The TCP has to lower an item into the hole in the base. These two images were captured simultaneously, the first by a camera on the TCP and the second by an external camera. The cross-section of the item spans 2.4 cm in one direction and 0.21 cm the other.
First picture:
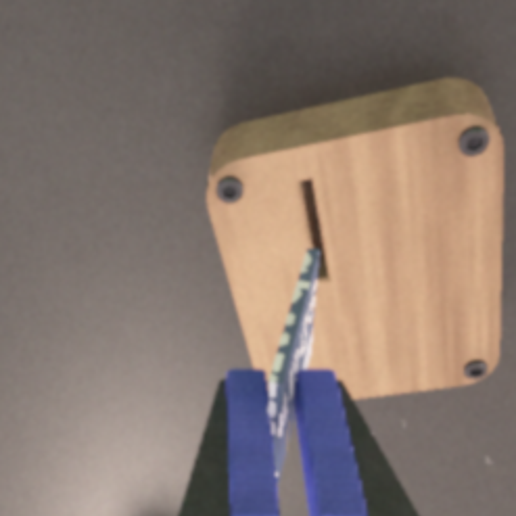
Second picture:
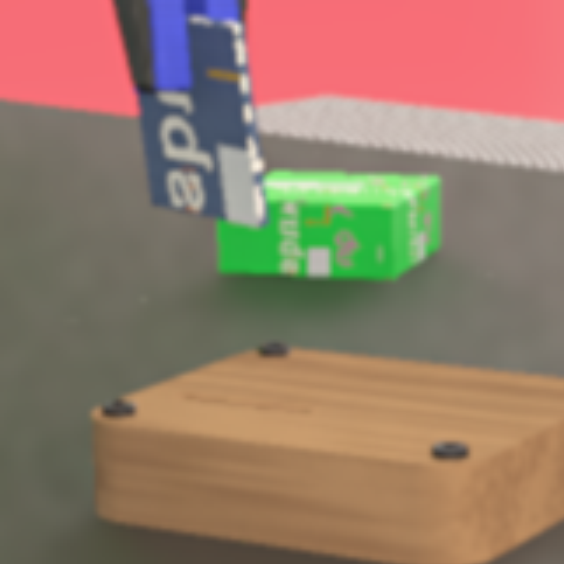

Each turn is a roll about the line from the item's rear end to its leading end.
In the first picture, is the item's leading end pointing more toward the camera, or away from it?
Away
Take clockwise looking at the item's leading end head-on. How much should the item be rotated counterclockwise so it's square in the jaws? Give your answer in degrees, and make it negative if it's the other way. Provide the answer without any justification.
2.3
